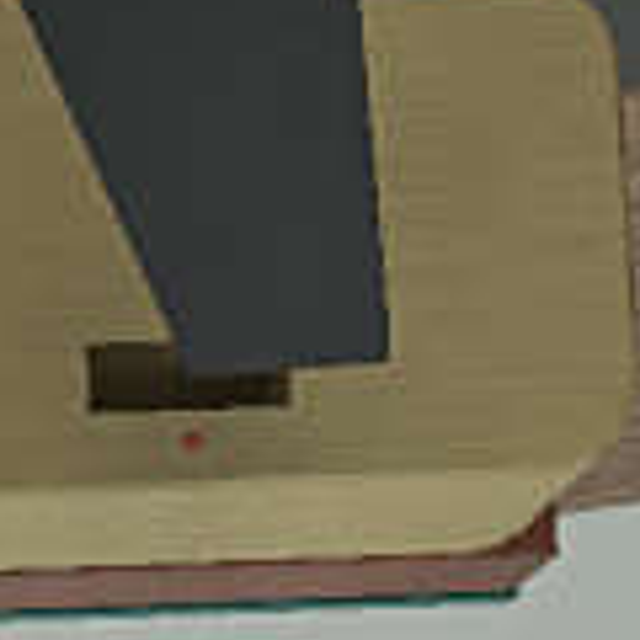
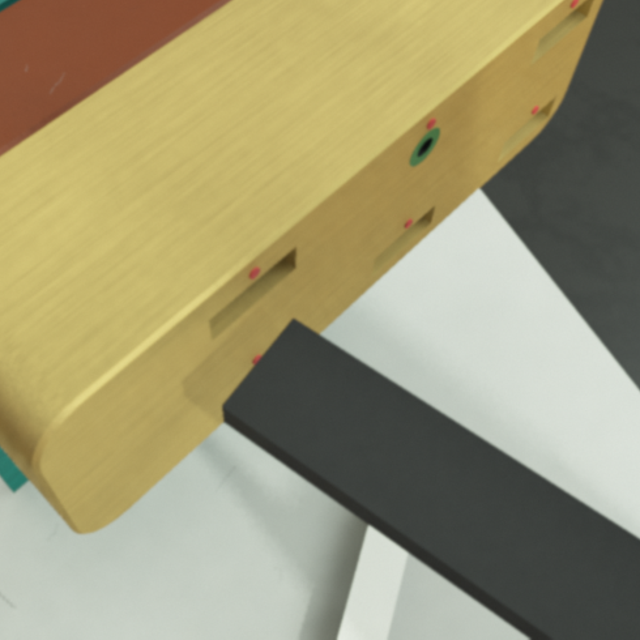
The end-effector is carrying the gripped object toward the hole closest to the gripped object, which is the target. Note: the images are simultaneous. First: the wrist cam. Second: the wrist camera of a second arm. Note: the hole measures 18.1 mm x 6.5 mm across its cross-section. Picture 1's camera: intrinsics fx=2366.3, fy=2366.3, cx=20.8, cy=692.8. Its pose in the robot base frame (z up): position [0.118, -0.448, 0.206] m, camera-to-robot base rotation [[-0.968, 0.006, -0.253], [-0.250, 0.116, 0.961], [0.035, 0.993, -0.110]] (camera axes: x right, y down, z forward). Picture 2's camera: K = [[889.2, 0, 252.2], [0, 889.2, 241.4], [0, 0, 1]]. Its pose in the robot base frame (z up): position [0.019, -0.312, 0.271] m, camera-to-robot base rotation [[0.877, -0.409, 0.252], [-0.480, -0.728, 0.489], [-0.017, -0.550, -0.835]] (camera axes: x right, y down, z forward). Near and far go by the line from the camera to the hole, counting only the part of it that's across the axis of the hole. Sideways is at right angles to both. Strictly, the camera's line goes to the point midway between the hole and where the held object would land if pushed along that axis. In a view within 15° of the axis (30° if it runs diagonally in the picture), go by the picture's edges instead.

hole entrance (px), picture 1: (188, 375)
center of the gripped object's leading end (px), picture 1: (288, 339)
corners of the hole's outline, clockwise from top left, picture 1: (85, 343), (287, 335), (291, 406), (88, 414)
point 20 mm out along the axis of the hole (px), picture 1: (200, 314)
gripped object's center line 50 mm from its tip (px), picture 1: (238, 147)
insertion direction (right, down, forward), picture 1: [0.02, 0.11, 0.99]
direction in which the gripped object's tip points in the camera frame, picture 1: [0.18, 0.10, 0.98]
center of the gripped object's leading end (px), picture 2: (258, 368)
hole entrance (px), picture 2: (254, 293)
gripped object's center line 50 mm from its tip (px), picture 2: (580, 585)
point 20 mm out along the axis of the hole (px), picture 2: (353, 380)
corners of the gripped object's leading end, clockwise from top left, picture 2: (292, 317), (292, 335), (222, 421), (220, 405)
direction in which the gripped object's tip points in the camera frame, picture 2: [-0.80, -0.49, 0.34]
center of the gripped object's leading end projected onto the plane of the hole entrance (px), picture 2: (214, 329)
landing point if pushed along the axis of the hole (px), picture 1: (279, 365)
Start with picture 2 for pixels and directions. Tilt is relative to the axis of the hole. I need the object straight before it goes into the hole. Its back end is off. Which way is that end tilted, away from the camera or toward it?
Away from the camera.
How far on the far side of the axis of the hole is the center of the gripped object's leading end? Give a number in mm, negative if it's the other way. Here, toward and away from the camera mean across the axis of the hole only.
-2.2
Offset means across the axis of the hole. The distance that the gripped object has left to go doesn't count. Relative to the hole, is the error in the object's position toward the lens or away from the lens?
Toward the lens
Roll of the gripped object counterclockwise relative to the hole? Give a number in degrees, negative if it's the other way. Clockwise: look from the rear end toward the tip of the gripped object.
0
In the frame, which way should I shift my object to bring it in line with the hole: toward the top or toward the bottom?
top
